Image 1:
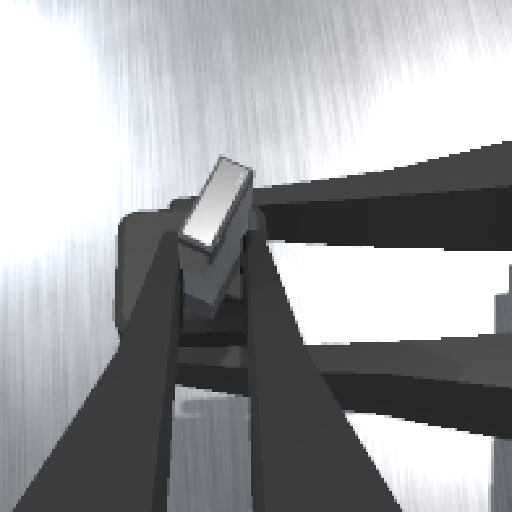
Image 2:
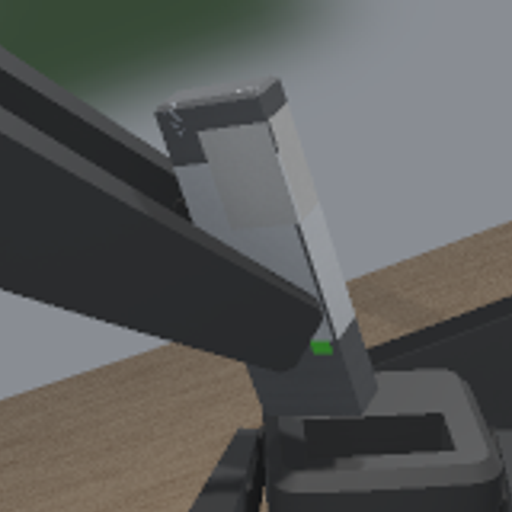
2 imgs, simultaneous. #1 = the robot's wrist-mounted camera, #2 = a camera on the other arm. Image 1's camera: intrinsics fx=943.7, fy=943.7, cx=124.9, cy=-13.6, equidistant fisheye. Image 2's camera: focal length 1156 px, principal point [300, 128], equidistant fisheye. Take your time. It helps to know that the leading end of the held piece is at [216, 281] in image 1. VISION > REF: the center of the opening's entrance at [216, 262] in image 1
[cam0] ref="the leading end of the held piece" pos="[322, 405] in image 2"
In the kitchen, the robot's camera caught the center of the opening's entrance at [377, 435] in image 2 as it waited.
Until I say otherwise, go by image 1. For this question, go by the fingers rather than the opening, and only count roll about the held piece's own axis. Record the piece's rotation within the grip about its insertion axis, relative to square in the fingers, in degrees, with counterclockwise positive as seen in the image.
-26.7°
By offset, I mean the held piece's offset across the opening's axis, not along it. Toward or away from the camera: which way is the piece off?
Toward the camera
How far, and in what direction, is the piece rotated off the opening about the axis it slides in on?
29.1 degrees clockwise
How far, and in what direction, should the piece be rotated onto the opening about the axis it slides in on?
29.1 degrees counterclockwise
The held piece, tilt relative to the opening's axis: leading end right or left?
left
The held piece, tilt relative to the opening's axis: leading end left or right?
left
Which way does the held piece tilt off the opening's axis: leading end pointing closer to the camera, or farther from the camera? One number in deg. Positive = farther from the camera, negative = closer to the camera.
16.4
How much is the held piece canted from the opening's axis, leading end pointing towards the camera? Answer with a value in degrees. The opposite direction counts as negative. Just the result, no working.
-16.4
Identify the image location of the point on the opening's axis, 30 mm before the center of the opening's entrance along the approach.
[209, 193]
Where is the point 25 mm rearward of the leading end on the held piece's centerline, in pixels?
[216, 251]
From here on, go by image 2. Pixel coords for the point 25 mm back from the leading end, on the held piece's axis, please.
[277, 277]
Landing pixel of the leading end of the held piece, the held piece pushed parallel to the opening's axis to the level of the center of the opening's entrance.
[322, 437]
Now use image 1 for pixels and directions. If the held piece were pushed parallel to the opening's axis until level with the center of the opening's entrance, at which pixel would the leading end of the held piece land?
[217, 293]
